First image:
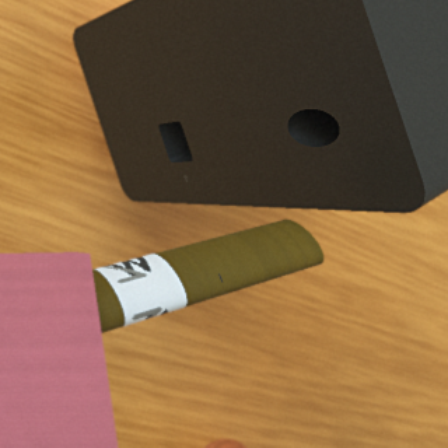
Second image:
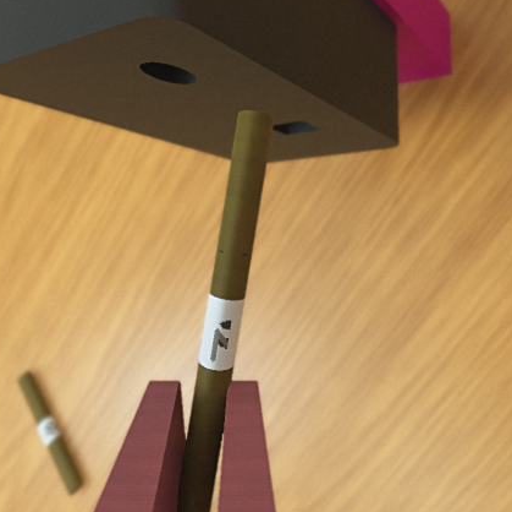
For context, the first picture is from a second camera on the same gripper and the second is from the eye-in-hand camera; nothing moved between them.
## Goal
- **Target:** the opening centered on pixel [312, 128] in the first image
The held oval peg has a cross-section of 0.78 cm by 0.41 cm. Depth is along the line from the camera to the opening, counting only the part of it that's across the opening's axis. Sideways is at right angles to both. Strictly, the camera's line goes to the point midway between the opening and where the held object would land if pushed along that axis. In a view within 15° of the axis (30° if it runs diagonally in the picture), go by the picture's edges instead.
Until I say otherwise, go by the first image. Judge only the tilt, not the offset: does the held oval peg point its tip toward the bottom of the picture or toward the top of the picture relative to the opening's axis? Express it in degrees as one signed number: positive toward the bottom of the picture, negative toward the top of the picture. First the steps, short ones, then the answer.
Tip at [301, 241]
20 mm back along its center line: [169, 279]
If it were straight, that would be at [177, 313]
The difference has a component of 34.7 px toward the top of the picture
At about 9.53 px/mm, that's 34.7 / 9.53 = 3.6 mm
Its rear end leans asin(3.6 / 20) = 10° that way, so its tip points toward the bottom of the picture
Answer: 10

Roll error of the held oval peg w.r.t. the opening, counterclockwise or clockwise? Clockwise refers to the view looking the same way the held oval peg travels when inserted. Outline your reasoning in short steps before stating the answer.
Across its tip, its midline runs from [280, 223] to [323, 260]
Matched to the opening, that would run from [280, 239] to [324, 243]
So it's rolled about 33° clockwise
Answer: clockwise

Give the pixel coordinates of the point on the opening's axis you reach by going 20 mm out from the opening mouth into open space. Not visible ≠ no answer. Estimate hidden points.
[195, 183]

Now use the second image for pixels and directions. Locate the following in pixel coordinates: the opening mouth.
[169, 73]

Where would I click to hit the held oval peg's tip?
[256, 117]

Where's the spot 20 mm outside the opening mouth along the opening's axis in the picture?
[166, 233]

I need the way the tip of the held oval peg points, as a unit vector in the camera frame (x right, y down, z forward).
[0.16, -0.99, -0.02]

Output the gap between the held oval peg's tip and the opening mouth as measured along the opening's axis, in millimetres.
7.2

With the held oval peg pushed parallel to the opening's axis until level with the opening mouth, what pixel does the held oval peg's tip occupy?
[256, 55]

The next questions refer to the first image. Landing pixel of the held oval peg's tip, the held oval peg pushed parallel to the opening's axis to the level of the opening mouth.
[338, 219]
